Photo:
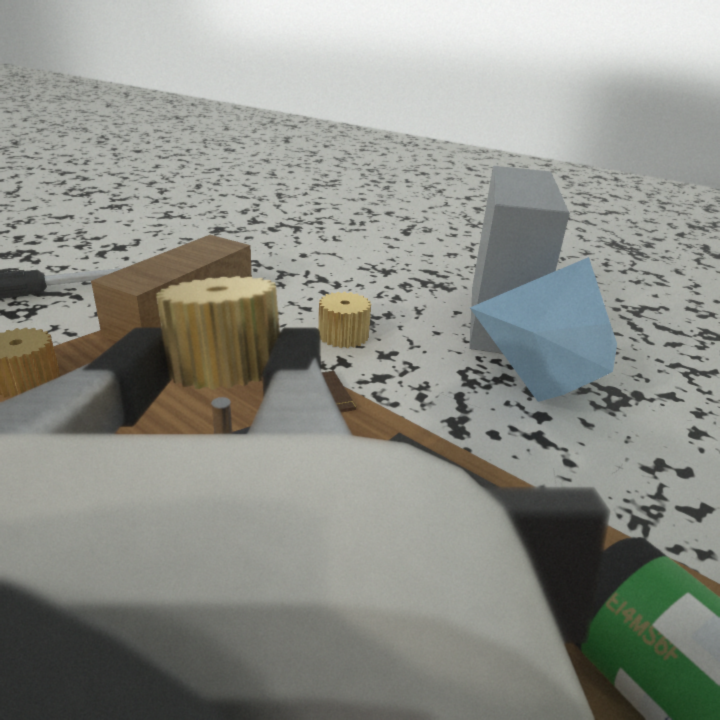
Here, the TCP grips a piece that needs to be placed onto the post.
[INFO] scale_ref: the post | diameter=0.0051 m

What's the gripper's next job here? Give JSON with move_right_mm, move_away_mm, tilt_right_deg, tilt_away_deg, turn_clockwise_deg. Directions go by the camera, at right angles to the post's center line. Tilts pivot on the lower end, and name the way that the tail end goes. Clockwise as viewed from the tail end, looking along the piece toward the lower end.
{"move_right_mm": -2.2, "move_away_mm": 6.7, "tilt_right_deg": 3, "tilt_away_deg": -12, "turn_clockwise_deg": 0}

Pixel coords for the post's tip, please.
(220,402)

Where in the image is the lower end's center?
(227,367)

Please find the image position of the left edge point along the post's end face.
(211,403)

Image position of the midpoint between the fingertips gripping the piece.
(228,352)

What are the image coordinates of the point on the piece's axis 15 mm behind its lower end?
(219,310)

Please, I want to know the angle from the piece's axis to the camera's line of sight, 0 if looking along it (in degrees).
70.1 degrees

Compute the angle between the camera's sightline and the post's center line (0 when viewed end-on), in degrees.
55.1 degrees

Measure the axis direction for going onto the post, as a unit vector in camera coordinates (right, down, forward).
[-0.06, 0.86, 0.51]

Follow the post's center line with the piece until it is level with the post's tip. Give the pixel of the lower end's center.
(230,416)

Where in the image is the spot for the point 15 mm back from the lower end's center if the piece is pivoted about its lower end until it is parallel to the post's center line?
(223,314)
